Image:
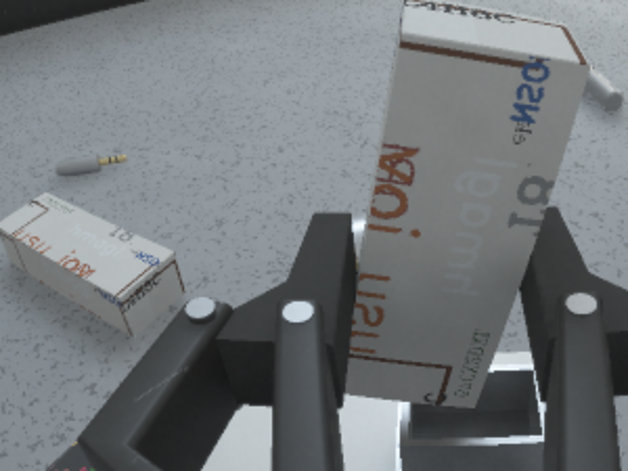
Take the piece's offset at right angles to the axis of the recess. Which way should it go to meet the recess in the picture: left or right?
Right
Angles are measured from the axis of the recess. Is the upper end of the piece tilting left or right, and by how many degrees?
Right, 11.5 degrees
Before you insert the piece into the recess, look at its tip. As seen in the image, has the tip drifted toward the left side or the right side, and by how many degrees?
The left side, 11.5 degrees
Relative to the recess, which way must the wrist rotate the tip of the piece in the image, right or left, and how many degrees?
Right, 11.5 degrees
